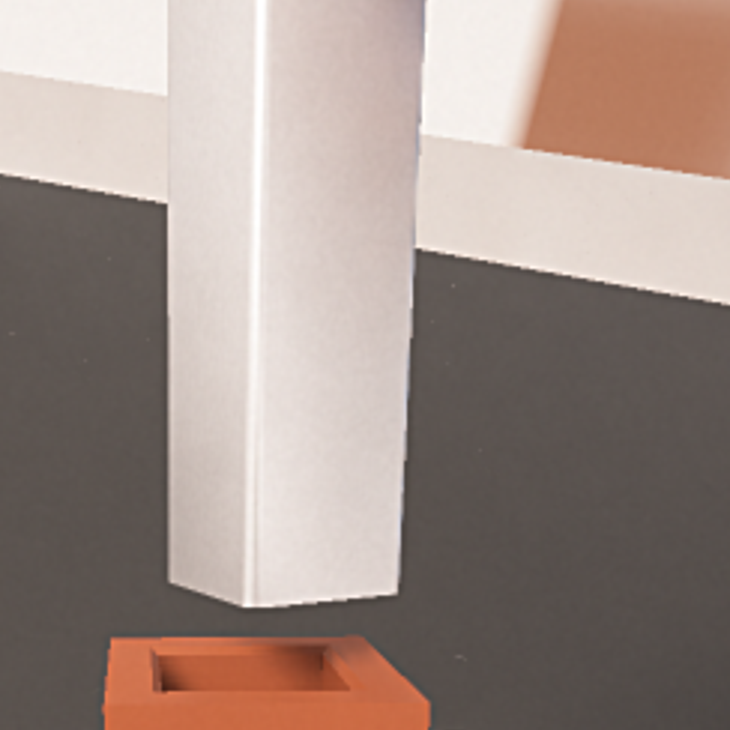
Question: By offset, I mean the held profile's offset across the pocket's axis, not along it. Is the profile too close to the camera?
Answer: No.

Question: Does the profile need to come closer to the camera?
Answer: Yes.

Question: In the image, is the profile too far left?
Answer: No

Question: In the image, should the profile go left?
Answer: Yes

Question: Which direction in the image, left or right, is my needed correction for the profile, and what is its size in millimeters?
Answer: Left, 3 mm
